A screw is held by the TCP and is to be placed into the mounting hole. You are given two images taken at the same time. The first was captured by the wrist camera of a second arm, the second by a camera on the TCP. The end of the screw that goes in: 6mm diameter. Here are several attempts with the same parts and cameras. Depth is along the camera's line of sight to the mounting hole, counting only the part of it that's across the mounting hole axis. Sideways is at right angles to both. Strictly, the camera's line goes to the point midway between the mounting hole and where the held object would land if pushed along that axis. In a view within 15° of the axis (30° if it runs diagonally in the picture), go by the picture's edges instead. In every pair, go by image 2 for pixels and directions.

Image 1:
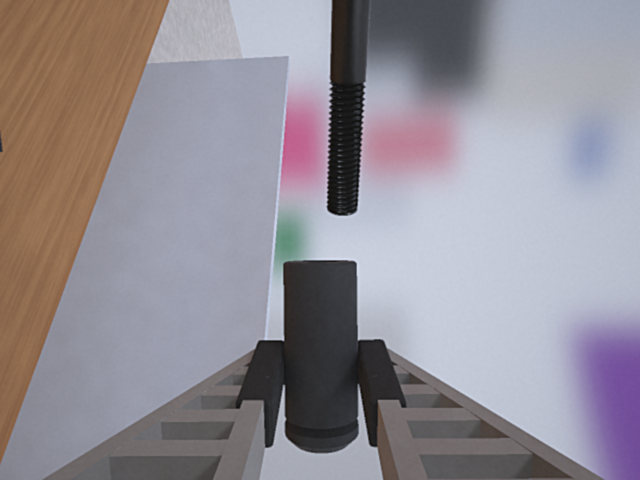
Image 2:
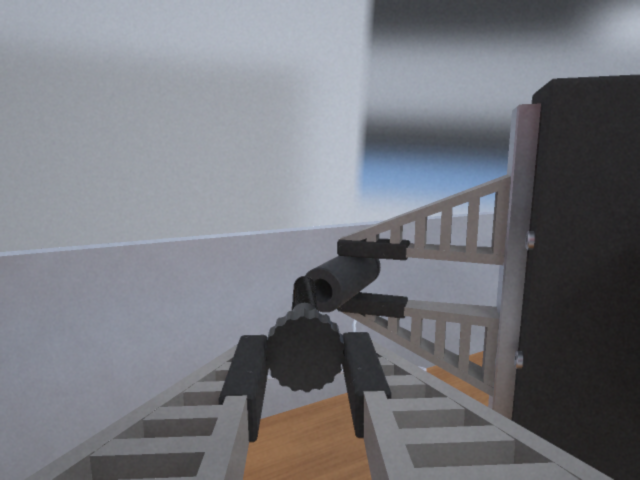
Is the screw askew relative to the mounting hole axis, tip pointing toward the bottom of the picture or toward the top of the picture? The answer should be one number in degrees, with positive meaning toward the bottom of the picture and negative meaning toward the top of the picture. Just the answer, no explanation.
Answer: -15
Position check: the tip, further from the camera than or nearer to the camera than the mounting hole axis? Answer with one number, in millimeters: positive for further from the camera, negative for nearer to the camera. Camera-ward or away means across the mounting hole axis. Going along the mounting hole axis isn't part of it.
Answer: -2.2
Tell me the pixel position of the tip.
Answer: (304, 285)
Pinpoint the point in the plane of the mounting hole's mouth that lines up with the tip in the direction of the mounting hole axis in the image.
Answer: (320, 276)

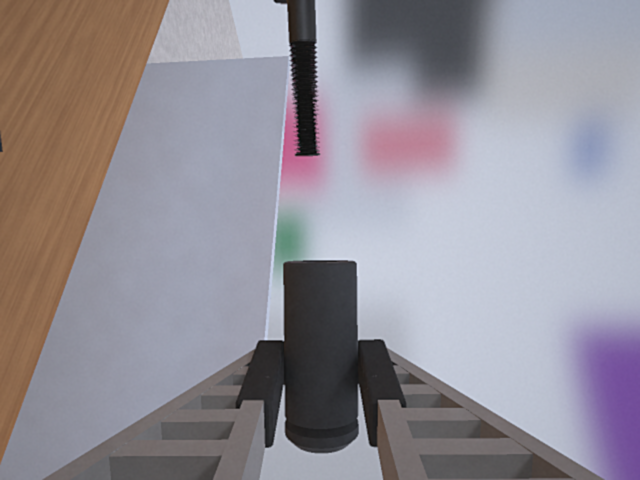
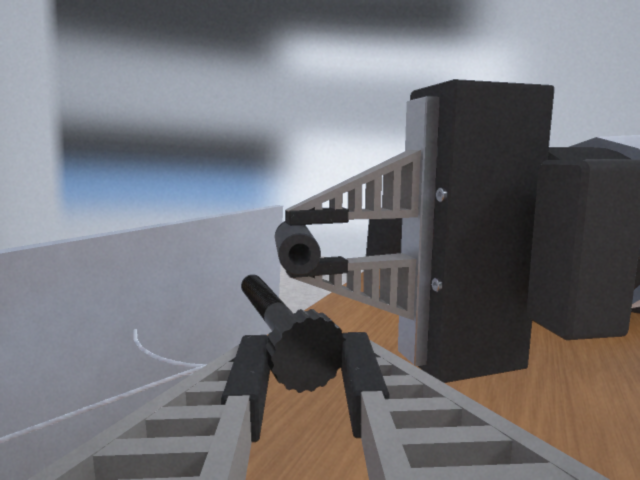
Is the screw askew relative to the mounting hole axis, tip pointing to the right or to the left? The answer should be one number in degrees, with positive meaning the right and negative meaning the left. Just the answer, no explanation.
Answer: -15
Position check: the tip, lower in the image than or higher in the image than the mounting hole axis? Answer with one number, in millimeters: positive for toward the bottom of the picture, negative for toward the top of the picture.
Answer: 2.6
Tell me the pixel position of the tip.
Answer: (251, 284)
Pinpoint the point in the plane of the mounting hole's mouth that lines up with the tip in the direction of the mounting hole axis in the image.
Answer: (252, 264)

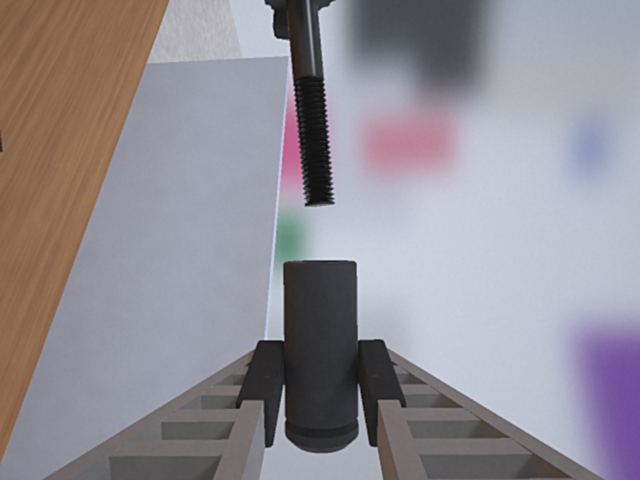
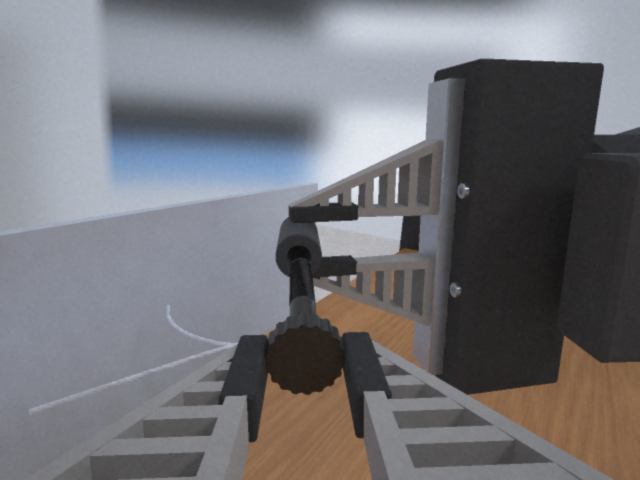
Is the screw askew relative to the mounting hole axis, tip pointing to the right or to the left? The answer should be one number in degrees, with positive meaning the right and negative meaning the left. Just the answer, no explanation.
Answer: -1
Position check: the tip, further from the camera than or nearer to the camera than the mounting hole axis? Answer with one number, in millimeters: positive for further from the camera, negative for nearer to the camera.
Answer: -0.1
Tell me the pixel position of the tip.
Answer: (300, 267)
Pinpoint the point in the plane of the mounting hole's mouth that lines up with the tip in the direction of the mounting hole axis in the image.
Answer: (300, 257)

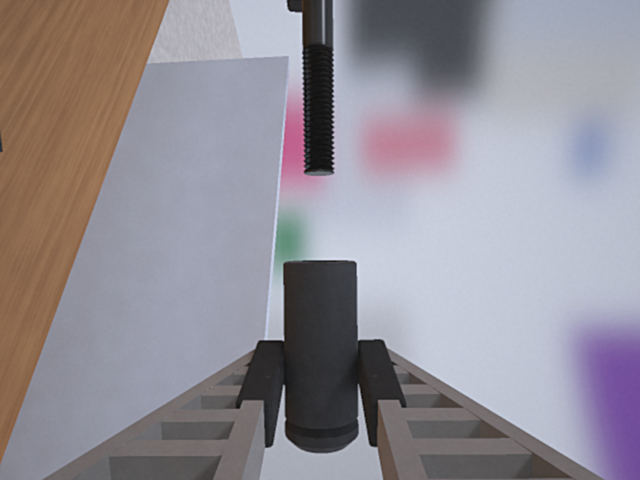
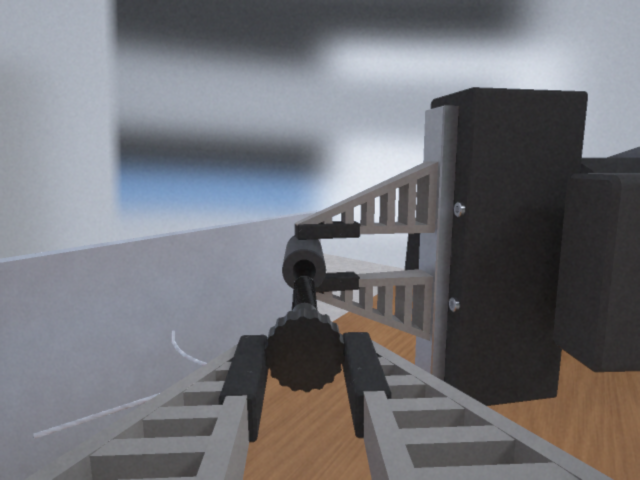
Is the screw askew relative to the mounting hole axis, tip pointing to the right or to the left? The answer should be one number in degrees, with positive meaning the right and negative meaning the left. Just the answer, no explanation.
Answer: 0
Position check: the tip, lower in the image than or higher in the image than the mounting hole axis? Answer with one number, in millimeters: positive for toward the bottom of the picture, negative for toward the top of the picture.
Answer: 0.0
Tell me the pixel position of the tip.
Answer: (304, 285)
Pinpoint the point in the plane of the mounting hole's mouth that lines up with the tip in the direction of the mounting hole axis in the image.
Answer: (304, 270)

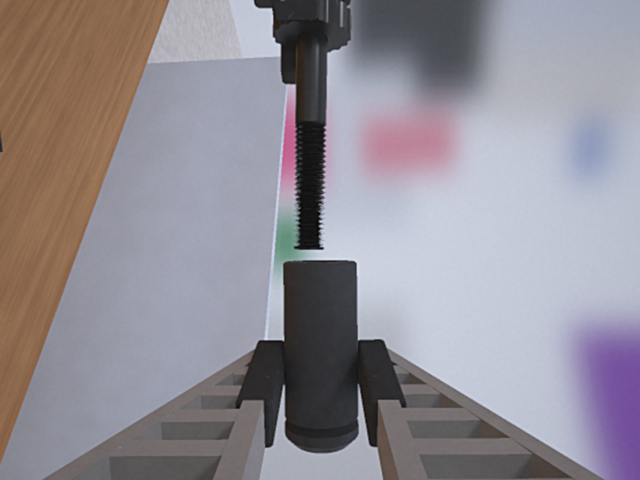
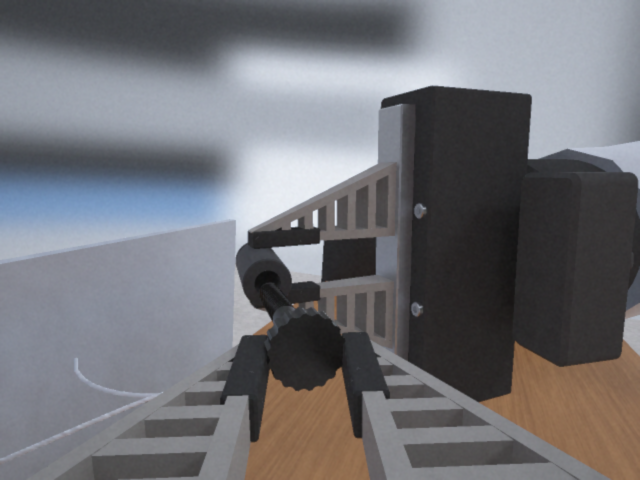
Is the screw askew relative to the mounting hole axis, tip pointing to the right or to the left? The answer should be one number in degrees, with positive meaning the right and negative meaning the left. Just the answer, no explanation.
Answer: -2
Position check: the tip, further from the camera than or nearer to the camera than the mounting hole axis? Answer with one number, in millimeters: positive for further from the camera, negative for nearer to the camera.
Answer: 1.9
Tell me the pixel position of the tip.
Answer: (269, 292)
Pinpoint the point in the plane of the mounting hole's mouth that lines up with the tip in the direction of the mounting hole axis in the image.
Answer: (268, 290)

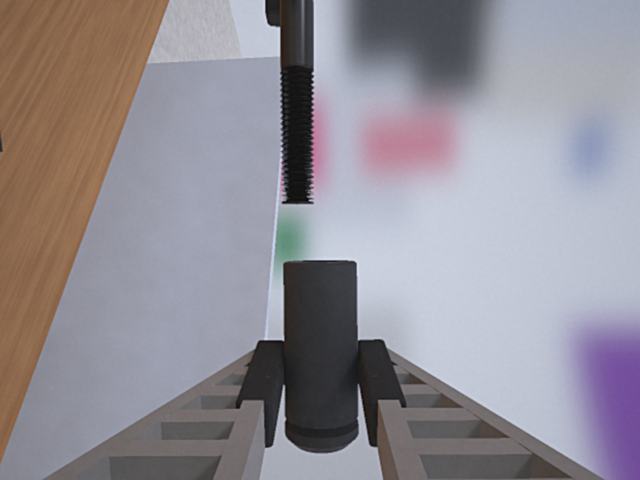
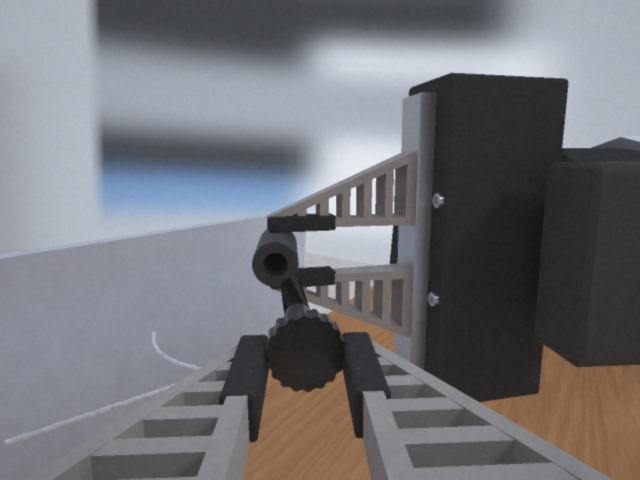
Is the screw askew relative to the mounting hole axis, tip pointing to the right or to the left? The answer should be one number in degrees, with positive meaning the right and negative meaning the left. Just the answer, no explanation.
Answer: -3
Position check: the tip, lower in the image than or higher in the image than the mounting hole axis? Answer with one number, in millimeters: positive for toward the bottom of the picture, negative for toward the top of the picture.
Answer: 3.8
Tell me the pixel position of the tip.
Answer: (291, 287)
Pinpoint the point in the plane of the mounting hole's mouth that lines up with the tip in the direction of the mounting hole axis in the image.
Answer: (291, 277)
